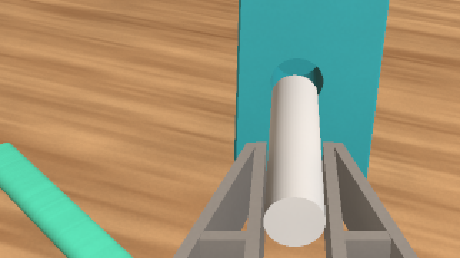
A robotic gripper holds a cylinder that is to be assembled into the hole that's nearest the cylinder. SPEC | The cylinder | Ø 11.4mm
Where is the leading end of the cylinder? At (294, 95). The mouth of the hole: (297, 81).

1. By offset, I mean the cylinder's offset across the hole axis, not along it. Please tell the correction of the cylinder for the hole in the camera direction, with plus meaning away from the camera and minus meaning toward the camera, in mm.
-0.8 mm
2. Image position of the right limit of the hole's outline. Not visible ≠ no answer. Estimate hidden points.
(323, 81)
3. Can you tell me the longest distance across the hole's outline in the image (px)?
53 px
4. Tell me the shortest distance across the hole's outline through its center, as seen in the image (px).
46 px
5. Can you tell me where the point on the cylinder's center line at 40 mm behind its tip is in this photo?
(294, 202)
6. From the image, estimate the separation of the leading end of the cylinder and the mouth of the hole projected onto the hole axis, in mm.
5.2 mm
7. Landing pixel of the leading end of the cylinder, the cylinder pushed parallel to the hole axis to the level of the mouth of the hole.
(294, 84)
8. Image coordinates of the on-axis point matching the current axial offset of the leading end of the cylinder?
(297, 92)
